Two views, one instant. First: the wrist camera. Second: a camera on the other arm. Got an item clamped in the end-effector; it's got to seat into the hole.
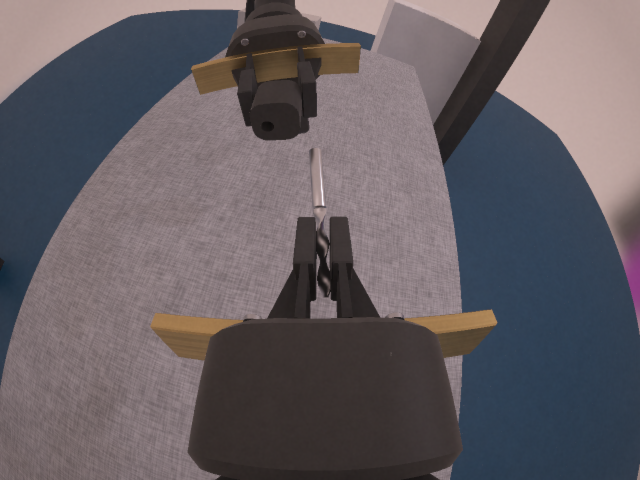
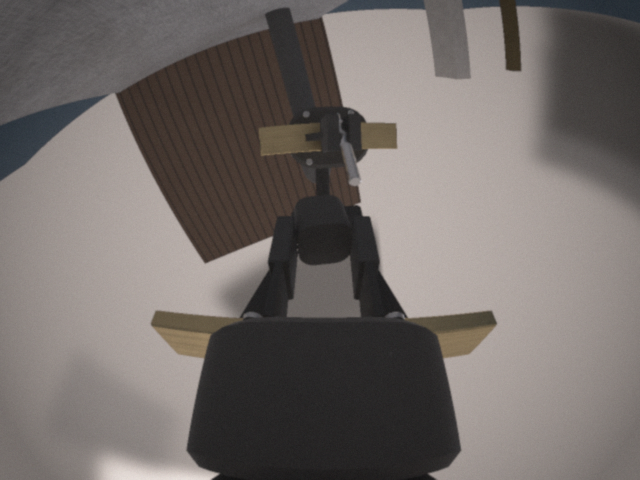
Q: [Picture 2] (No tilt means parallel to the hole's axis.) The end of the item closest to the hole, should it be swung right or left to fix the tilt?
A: It should be swung right.
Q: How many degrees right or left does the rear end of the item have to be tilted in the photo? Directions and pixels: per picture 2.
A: 7° left.
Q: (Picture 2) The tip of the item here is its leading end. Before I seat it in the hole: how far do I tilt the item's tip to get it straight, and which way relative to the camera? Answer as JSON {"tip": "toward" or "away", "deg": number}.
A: {"tip": "toward", "deg": 10}
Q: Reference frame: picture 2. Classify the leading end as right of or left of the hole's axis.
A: Right
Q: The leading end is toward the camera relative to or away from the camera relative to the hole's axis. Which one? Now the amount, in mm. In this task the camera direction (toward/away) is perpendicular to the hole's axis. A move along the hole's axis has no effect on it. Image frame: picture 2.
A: Toward, 5 mm
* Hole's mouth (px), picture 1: (267, 126)
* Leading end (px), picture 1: (315, 150)
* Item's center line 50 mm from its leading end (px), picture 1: (322, 254)
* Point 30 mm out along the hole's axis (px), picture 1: (257, 175)
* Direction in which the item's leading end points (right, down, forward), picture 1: [-0.07, -0.97, 0.25]
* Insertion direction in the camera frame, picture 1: [-0.01, -0.90, 0.43]
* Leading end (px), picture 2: (355, 181)
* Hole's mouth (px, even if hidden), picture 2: (310, 212)
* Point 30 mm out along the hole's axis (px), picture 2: (304, 181)
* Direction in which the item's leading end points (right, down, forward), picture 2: [0.08, 0.80, -0.59]
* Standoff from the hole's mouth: 5 mm
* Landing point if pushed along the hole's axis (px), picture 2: (358, 187)
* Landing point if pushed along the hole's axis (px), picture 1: (315, 143)
